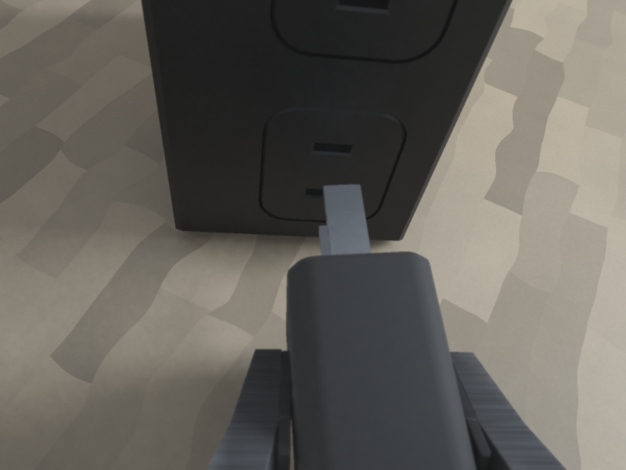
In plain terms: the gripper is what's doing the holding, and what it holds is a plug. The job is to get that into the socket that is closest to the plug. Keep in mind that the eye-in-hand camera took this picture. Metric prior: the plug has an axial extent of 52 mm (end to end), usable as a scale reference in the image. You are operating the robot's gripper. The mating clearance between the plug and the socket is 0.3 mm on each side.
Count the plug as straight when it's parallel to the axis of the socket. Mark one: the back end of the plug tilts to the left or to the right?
right

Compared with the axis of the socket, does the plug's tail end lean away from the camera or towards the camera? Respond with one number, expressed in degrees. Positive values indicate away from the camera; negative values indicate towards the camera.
4

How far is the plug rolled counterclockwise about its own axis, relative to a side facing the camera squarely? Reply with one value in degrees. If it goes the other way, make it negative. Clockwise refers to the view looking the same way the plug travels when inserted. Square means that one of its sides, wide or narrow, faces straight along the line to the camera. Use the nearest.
-9

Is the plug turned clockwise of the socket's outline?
No.

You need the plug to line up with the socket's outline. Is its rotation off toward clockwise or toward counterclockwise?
It's off toward counterclockwise.

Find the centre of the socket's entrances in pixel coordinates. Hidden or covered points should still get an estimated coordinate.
(327, 172)

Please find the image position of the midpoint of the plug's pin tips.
(337, 207)

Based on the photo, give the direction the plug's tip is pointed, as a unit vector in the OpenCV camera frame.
[-0.08, -0.85, 0.52]

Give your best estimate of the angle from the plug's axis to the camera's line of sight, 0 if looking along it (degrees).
56°

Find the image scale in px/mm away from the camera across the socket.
3.5

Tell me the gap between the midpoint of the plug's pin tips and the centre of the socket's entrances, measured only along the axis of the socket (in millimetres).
8.1 mm

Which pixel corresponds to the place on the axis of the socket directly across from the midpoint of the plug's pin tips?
(329, 206)

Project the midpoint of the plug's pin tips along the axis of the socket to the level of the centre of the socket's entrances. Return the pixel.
(335, 173)

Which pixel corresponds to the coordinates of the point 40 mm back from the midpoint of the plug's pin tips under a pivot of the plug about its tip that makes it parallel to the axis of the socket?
(353, 435)
